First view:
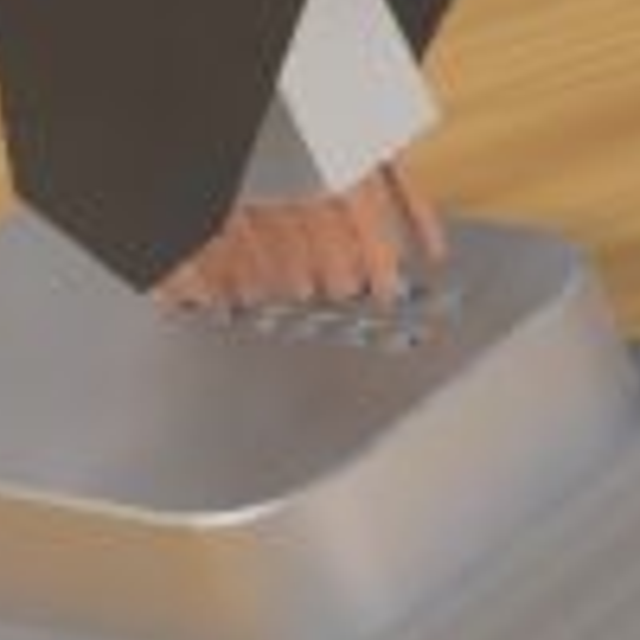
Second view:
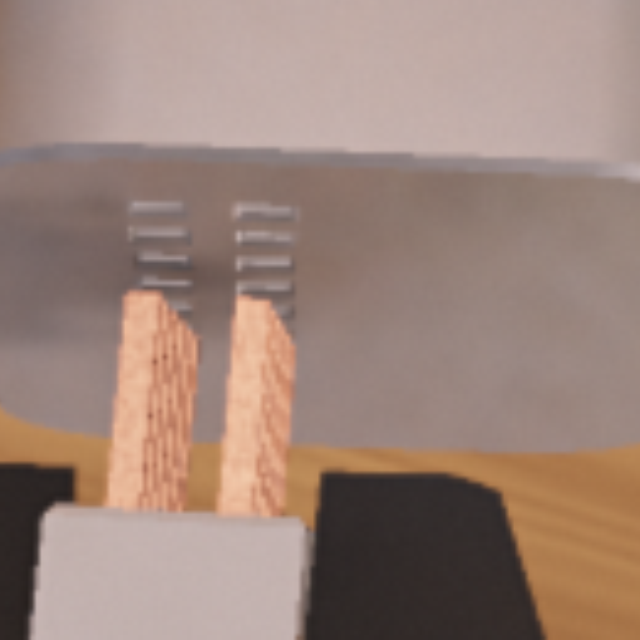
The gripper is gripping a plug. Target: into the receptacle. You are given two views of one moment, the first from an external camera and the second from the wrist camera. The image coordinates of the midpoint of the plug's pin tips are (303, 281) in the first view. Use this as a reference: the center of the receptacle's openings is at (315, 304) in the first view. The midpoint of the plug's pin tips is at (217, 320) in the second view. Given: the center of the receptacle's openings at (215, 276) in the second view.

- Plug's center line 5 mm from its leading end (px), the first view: (262, 194)
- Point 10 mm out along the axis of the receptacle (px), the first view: (245, 133)
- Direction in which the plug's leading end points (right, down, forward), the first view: [0.42, 0.88, 0.21]
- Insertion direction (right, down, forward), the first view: [0.36, 0.87, 0.33]
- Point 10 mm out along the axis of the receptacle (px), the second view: (192, 594)
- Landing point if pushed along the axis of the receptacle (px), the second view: (220, 275)
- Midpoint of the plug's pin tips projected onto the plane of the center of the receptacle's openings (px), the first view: (314, 306)
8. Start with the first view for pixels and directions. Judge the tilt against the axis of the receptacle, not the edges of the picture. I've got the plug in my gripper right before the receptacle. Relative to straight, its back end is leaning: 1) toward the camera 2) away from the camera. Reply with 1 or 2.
2
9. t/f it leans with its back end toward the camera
false
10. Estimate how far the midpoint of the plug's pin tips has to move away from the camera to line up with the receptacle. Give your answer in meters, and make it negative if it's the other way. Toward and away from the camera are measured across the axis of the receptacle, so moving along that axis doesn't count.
+0.0002
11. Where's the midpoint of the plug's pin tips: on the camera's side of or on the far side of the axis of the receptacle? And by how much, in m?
0.0002 m to the camera's side
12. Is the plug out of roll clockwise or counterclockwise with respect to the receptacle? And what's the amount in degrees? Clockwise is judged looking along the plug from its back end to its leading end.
2 degrees counterclockwise
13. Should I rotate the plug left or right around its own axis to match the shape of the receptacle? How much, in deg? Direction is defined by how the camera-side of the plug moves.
2 degrees left
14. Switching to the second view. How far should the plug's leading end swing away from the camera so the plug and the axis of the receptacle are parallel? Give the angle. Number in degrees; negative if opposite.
+8
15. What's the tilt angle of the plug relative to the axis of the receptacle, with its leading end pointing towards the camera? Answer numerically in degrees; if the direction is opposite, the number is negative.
+8
